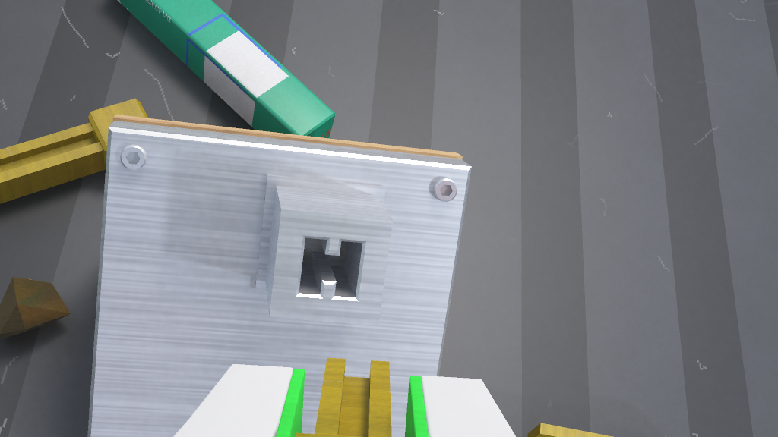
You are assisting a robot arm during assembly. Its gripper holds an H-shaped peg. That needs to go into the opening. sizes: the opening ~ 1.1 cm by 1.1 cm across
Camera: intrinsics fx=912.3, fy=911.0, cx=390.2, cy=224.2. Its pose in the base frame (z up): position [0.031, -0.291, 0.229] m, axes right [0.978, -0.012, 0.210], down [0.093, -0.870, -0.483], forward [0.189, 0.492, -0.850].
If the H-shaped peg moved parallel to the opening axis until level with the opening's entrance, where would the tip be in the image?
(334, 318)

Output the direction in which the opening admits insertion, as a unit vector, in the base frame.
[0.00, 0.68, -0.73]

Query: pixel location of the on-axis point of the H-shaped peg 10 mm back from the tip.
(354, 413)

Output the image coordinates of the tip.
(356, 389)

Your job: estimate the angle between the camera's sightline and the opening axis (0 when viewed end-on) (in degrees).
18 degrees

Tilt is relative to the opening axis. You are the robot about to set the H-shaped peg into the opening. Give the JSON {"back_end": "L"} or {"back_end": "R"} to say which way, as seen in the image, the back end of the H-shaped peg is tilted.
{"back_end": "L"}

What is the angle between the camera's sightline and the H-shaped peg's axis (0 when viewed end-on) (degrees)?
21 degrees

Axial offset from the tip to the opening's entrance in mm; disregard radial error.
33 mm

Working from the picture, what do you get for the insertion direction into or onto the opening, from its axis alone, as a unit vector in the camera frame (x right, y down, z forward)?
[-0.16, -0.24, 0.96]

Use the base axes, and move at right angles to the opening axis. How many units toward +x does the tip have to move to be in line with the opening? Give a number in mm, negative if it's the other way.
-2

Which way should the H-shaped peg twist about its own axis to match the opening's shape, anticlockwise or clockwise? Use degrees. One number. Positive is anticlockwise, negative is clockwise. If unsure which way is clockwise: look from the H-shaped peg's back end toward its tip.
-4

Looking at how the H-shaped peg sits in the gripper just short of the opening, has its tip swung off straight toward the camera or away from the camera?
Its tip has swung 5° away from the camera.

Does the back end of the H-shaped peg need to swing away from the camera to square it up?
Yes

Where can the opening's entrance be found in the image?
(330, 268)

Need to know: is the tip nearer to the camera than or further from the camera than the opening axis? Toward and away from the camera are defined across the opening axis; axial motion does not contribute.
Further

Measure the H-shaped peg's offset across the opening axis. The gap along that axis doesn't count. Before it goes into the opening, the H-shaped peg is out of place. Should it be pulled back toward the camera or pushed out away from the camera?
Pulled back
